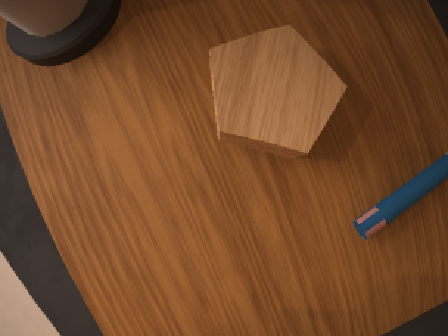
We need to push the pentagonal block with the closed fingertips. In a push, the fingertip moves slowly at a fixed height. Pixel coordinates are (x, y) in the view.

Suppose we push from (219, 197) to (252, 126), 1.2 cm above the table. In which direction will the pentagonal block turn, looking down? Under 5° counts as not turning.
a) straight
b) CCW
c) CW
a
